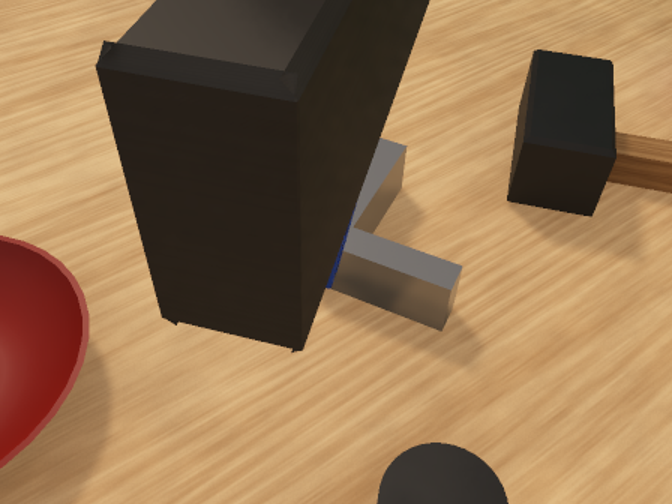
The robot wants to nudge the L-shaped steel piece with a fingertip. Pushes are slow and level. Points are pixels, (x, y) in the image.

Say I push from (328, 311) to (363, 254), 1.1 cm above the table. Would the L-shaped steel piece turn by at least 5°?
No.
